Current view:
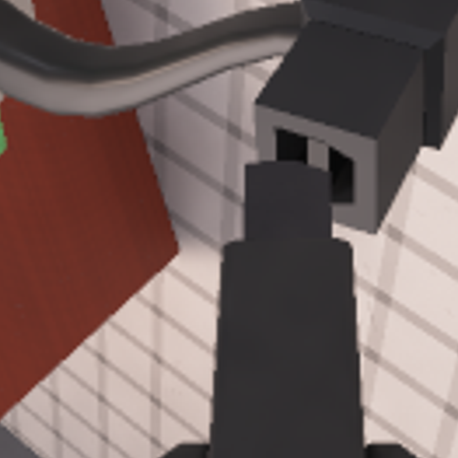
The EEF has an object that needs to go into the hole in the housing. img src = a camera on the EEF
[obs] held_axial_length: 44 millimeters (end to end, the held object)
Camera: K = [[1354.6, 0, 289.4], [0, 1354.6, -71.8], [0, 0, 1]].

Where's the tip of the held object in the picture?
(288, 195)
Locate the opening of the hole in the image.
(315, 170)
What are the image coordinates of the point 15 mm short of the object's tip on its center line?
(288, 316)
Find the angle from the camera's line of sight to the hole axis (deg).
52
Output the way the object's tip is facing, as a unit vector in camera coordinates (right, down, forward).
[0.00, -0.46, 0.89]
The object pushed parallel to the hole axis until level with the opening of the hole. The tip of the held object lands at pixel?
(321, 141)
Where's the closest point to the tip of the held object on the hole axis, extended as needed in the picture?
(282, 225)
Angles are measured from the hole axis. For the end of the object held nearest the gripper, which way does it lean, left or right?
right
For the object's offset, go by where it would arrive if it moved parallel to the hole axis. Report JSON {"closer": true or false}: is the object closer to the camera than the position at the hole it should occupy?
{"closer": true}
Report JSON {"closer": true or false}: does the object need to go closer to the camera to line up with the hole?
{"closer": false}
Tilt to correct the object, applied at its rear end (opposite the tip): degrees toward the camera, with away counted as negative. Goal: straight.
-19°
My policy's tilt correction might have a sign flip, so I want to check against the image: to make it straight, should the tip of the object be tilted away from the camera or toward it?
The tip should be tilted toward the camera.
